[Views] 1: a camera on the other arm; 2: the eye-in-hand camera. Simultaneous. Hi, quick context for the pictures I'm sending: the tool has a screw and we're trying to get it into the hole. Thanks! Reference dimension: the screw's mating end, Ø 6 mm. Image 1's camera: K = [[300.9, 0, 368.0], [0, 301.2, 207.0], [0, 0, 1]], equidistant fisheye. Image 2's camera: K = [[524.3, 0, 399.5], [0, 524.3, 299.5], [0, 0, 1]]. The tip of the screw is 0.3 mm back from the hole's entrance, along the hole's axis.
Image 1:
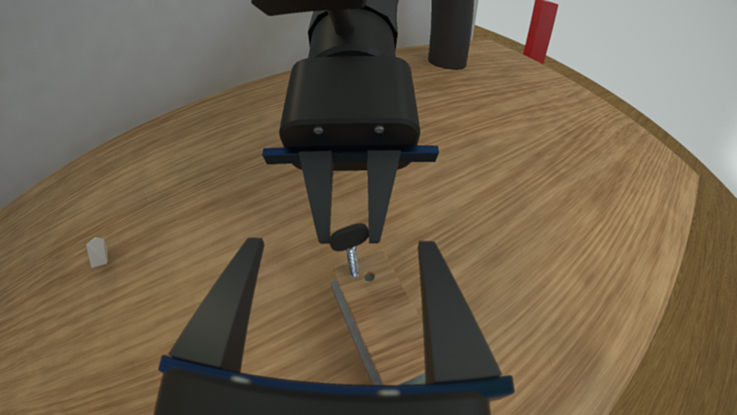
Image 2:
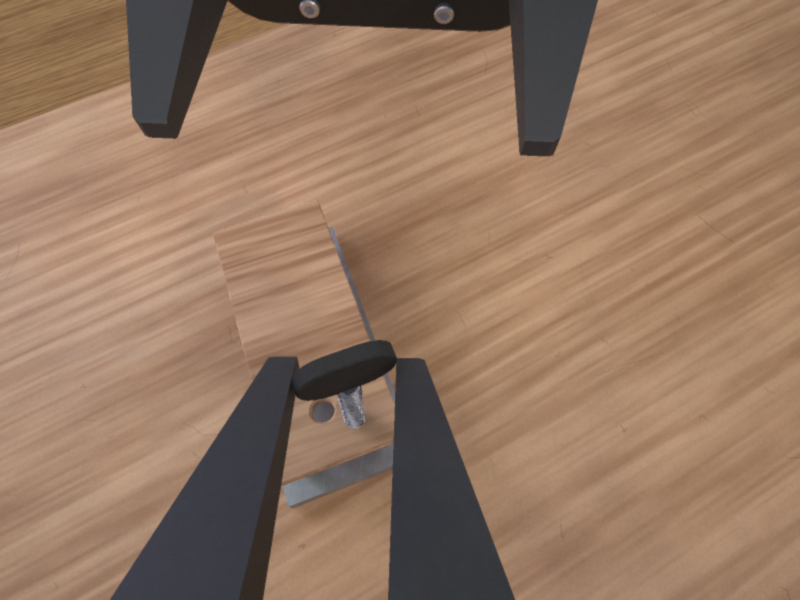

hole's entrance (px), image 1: [369, 276]
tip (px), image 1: [354, 273]
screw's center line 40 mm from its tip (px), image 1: [349, 238]
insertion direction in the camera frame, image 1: [-0.01, 0.67, 0.74]
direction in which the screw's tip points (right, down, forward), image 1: [0.03, 0.65, 0.76]
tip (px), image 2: [354, 418]
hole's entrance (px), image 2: [322, 410]
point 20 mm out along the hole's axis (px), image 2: [310, 391]
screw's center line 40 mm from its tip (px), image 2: [345, 372]
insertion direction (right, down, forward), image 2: [0.01, 0.42, 0.91]
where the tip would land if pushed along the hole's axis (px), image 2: [354, 418]
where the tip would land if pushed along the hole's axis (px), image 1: [354, 273]
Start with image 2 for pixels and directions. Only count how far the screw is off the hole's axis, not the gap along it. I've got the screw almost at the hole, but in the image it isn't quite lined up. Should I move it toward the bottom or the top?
top
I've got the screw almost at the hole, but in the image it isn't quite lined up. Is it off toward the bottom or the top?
bottom
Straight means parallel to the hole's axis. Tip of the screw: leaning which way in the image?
Left
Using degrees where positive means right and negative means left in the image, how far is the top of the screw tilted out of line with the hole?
2°
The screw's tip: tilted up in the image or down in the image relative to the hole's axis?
down
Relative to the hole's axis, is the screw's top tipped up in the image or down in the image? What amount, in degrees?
up, 2°
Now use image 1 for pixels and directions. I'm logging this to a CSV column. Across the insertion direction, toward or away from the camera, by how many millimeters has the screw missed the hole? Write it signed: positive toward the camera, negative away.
-2.3
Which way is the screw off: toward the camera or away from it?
Away from the camera, 2.3 mm.
